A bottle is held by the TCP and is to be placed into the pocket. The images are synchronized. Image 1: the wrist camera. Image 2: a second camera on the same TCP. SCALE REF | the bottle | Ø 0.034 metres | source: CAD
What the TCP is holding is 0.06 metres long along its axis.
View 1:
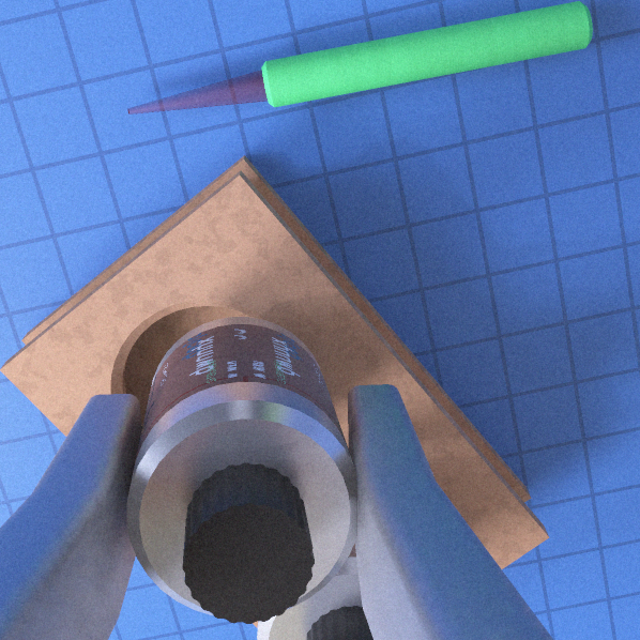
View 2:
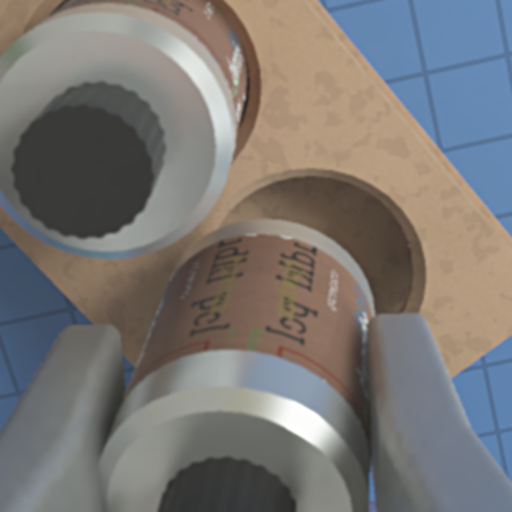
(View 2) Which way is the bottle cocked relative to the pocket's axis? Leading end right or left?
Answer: Right
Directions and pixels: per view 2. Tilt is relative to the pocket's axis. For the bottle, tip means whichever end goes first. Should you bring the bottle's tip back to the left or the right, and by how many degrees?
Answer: The left, 5°
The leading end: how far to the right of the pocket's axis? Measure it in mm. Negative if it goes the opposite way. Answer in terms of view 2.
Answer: -6.5
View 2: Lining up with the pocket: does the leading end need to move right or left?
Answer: Right
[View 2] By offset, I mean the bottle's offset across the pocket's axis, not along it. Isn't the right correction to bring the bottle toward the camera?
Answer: Yes
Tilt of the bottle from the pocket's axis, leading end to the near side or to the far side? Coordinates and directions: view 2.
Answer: Near side
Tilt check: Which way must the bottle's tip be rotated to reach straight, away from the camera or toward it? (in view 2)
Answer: The tip must be rotated 6° away from the camera.
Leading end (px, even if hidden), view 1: (238, 398)
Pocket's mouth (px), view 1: (208, 391)
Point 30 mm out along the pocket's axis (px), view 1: (192, 470)
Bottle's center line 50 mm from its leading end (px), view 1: (246, 526)
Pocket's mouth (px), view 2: (310, 279)
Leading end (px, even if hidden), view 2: (270, 306)
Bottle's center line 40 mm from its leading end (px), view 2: (237, 469)
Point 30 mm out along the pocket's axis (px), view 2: (312, 365)
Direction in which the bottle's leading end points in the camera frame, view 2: [0.07, -0.37, 0.92]
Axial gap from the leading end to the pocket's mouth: 6.7 mm
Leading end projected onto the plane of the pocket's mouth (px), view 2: (271, 289)
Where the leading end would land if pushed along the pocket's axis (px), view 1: (240, 383)
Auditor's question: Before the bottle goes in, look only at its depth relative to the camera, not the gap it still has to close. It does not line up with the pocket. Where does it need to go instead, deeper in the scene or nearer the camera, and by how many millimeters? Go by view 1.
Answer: Deeper in the scene, 2.9 mm
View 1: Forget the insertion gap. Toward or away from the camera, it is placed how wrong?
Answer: Too much toward the camera
